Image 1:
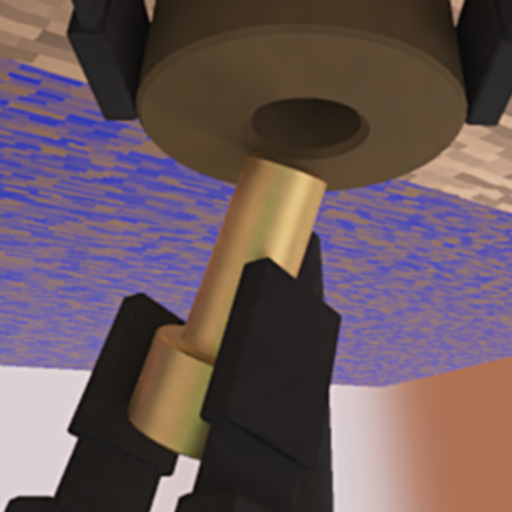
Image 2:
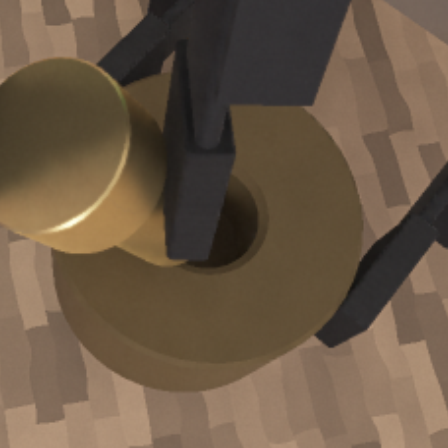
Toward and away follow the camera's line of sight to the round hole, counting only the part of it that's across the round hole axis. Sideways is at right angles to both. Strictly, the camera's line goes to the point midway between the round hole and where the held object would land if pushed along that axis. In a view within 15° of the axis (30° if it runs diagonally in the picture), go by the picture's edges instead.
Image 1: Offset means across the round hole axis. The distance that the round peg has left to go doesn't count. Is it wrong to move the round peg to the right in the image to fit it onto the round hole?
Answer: No
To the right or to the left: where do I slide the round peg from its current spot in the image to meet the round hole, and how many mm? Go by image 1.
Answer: To the right, 3.8 mm
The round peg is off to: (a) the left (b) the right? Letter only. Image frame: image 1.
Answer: a
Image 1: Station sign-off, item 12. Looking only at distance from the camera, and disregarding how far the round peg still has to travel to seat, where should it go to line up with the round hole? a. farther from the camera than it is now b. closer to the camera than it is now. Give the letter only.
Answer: b
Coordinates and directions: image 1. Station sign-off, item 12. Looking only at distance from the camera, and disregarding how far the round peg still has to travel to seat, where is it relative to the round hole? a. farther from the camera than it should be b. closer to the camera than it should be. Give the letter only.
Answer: a
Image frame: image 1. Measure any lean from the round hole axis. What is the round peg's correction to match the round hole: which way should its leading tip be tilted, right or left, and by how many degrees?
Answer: Left, 18 degrees
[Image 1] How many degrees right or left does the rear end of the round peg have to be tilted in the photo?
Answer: 18° right.
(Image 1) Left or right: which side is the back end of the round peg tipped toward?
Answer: Left
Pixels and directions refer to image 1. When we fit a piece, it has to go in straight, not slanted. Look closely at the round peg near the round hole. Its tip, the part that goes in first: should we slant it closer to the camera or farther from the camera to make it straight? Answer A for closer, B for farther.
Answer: B
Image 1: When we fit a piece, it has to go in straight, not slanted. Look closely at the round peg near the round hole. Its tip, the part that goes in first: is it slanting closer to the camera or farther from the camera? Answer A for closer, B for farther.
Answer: A
